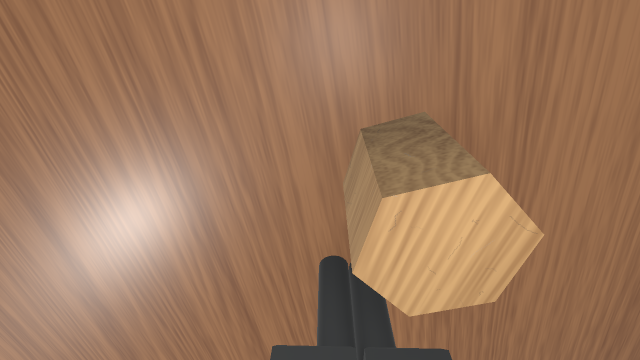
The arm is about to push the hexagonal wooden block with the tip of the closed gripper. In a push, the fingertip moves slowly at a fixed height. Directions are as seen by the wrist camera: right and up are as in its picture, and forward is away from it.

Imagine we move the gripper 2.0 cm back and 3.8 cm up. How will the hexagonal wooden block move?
It slides, and turns clockwise by about 30° (seen from above).
